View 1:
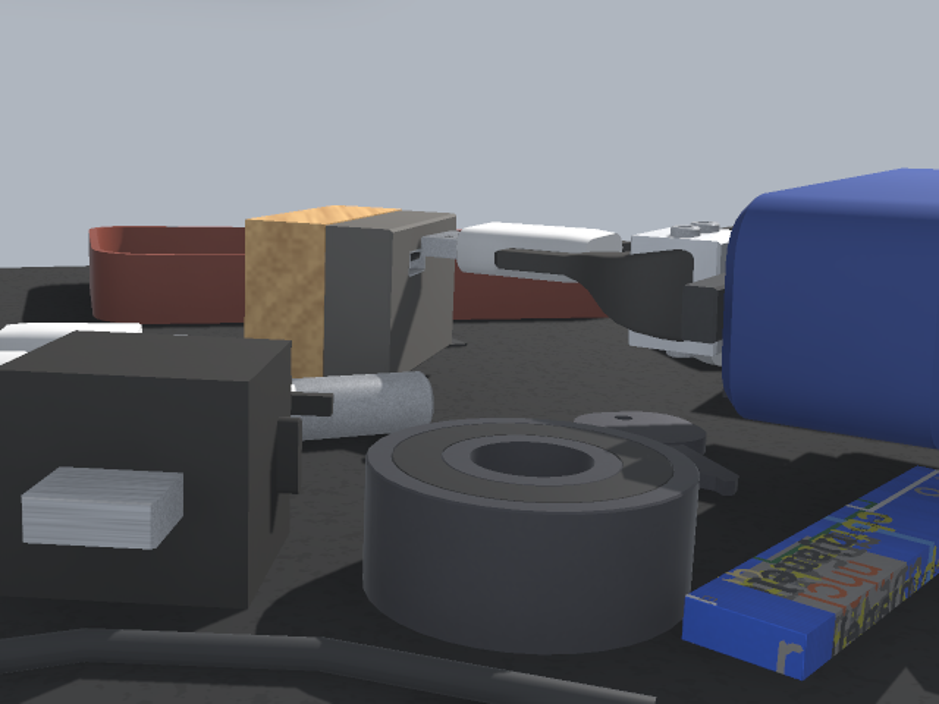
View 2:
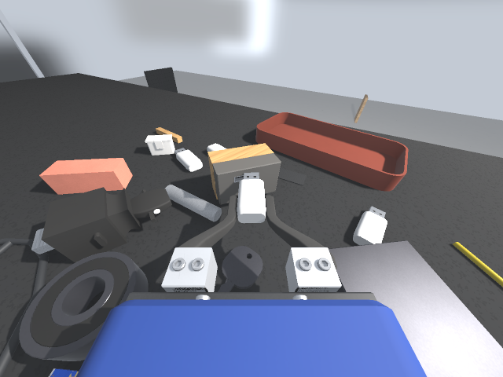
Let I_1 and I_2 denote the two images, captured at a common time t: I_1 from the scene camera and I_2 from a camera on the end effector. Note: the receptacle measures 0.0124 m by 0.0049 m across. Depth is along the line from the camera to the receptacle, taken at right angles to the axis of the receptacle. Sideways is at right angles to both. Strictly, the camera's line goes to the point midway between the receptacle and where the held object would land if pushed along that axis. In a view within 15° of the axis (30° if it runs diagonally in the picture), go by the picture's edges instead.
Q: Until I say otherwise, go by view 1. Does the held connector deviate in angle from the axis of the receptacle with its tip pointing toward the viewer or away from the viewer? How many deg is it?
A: Away, 22 deg

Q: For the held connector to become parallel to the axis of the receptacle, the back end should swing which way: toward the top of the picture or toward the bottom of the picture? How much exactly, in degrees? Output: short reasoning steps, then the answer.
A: Tip at (436, 243)
10 mm back along its center line: (471, 246)
If it were straight, that would be at (477, 245)
The difference has a component of 0.8 px toward the bottom of the picture
At about 4.34 px/mm, that's 0.8 / 4.34 = 0.2 mm
Its back end leans asin(0.2 / 10) = 1° that way, so its tip points toward the top of the picture
Answer: Up, 1 deg

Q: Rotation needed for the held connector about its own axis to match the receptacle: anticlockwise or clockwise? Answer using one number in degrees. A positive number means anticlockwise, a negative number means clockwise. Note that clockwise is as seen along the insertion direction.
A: -4

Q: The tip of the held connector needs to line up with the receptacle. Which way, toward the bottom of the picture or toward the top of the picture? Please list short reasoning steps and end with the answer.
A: Tip at (436, 243), receptacle at (417, 261)
Gap along the axis ≈ 2.3 mm
Pushed straight in, it lands at (426, 242)
Its miss has a component of 19.7 px toward the top of the picture
Scale that way ≈ 4.31 px/mm
Offset = 19.7 / 4.31 = 4.6 mm
Answer: Down

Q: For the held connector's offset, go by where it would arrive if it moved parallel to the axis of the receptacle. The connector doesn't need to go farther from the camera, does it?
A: No, it doesn't.

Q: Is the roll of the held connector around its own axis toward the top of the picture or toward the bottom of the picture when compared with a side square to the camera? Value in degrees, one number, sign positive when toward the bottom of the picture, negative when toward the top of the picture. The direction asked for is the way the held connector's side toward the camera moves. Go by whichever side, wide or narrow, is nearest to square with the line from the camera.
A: 10
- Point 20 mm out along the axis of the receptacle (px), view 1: (502, 267)
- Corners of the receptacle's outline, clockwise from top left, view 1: (409, 253), (425, 248), (424, 269), (409, 275)
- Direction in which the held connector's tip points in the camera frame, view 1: [-0.81, -0.12, 0.57]
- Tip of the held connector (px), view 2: (251, 174)
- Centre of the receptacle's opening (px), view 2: (241, 178)
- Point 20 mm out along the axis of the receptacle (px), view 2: (250, 194)
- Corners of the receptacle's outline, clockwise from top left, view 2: (234, 177), (248, 174), (248, 179), (234, 182)
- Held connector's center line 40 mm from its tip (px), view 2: (251, 212)
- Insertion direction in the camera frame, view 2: [-0.37, -0.64, 0.67]
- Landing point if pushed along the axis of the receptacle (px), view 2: (250, 172)
